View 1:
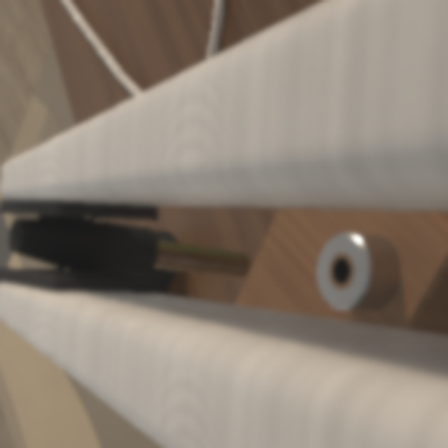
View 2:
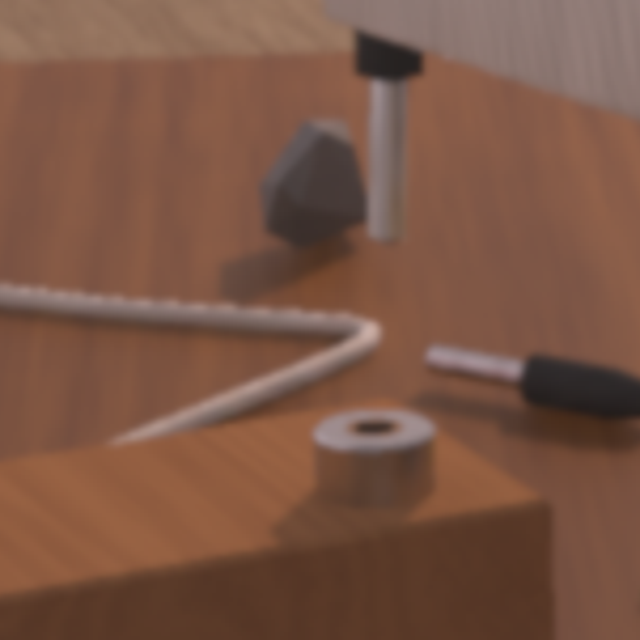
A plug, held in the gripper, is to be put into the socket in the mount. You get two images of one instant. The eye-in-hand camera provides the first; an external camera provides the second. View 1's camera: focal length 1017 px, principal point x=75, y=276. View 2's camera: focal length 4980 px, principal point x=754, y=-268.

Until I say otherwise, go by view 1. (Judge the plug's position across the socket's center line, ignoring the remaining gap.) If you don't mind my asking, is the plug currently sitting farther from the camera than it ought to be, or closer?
closer

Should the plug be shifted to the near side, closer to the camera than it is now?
No

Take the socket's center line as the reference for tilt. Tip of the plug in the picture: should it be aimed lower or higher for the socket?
higher

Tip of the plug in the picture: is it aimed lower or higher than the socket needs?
lower
